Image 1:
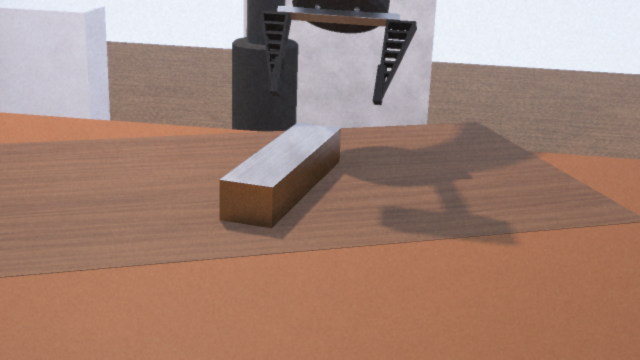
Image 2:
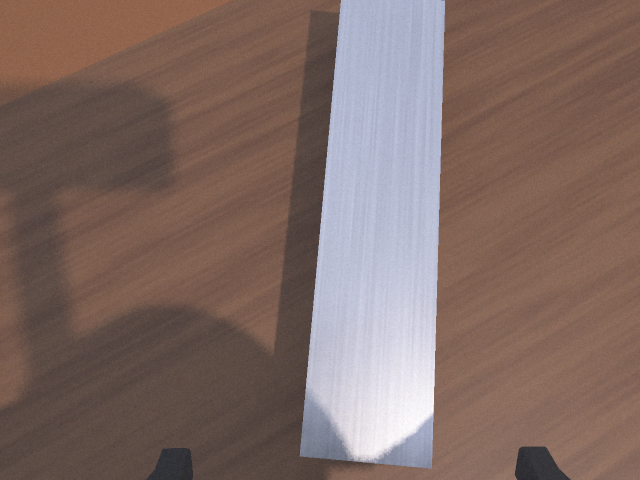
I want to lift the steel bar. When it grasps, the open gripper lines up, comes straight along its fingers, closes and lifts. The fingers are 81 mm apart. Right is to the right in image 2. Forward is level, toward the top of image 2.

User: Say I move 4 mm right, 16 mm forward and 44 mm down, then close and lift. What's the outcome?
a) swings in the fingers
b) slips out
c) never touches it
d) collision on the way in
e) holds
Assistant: a
